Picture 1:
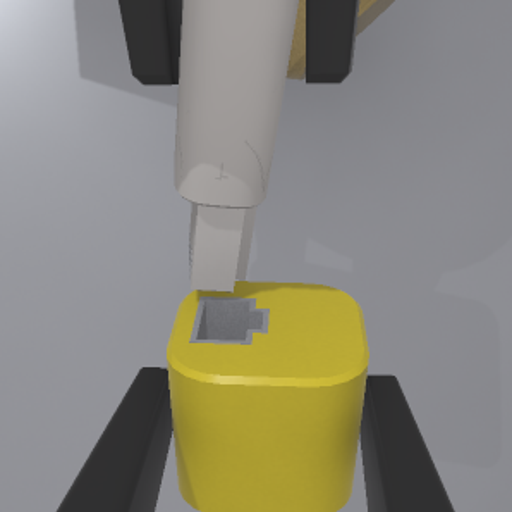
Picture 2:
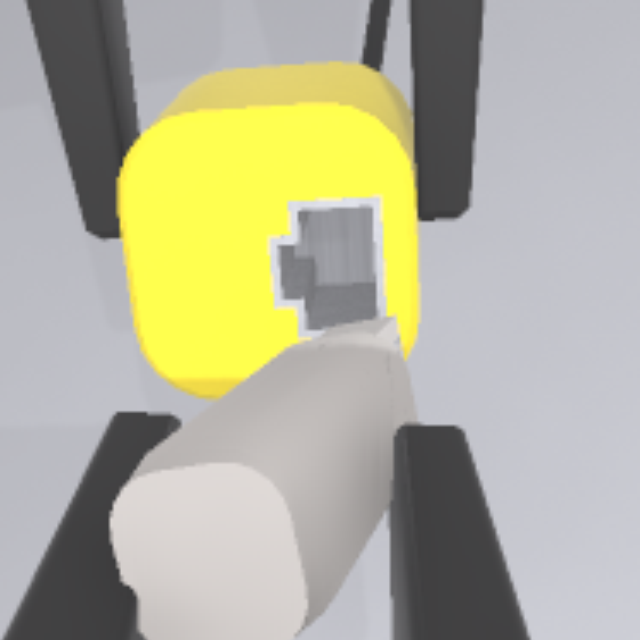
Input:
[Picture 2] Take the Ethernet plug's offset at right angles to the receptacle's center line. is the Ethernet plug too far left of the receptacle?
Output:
no

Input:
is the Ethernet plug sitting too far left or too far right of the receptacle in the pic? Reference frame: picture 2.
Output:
too far right

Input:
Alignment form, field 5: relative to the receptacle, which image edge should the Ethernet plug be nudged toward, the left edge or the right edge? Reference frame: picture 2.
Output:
Left edge

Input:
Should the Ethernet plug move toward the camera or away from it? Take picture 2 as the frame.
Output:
toward

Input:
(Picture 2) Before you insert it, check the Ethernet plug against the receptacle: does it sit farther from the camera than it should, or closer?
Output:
Farther

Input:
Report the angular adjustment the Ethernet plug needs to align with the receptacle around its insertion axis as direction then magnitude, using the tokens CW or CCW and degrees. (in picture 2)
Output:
CW 9

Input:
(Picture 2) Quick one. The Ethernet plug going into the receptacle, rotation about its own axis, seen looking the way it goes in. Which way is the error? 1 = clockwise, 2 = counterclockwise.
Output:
2

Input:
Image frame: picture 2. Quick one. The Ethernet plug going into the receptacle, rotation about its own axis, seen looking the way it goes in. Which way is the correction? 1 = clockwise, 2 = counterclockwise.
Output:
1

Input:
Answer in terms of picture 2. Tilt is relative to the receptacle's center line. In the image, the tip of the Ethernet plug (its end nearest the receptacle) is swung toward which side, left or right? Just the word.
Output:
right

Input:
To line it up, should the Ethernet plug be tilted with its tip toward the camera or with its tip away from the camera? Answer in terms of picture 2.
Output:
Tilt it 8° with its tip toward the camera.

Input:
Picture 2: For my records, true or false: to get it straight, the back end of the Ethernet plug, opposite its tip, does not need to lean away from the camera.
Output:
False

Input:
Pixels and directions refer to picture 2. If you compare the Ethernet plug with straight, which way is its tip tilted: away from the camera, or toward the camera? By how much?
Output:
Away from the camera, 8 degrees
